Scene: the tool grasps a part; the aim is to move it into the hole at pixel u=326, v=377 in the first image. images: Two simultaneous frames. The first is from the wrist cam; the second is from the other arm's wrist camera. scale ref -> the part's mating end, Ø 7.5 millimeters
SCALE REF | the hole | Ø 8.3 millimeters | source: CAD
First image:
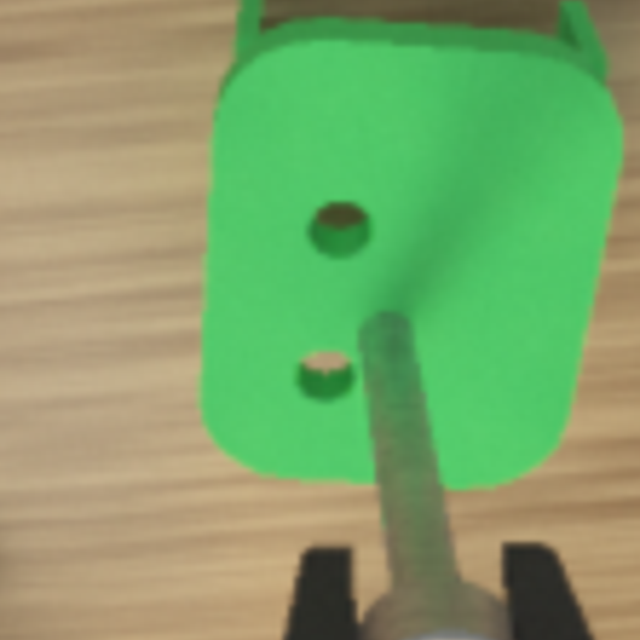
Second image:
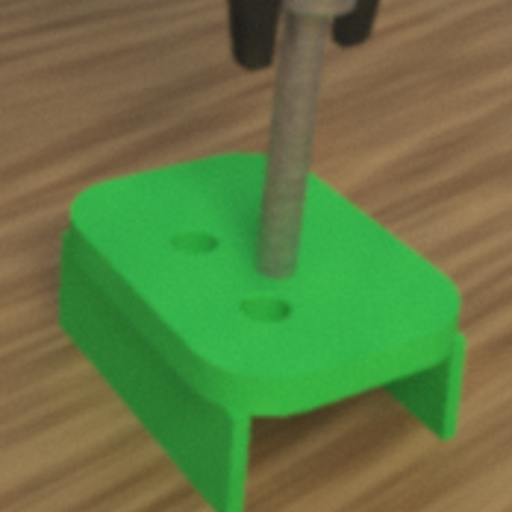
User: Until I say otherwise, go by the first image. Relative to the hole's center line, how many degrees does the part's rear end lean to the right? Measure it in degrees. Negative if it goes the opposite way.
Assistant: +3

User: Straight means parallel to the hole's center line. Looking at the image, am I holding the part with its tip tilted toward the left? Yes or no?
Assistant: Yes

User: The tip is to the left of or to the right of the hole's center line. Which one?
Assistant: Right

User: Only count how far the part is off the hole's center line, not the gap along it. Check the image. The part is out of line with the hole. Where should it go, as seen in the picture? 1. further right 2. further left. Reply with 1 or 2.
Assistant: 2

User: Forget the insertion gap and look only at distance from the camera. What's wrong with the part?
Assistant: Too close to the camera.

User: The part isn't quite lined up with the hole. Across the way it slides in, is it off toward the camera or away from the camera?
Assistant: toward
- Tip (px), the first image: [385, 334]
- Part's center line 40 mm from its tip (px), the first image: [421, 561]
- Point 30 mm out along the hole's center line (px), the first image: [328, 540]
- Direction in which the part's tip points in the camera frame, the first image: [-0.05, -0.46, 0.89]
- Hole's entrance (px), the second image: [265, 307]
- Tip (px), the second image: [275, 267]
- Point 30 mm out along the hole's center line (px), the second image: [278, 143]
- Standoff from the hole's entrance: 0.9 mm
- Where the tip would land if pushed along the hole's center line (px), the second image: [274, 272]
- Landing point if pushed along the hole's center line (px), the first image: [385, 330]

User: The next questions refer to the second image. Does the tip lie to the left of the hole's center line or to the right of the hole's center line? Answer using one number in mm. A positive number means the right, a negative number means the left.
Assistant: +1.0
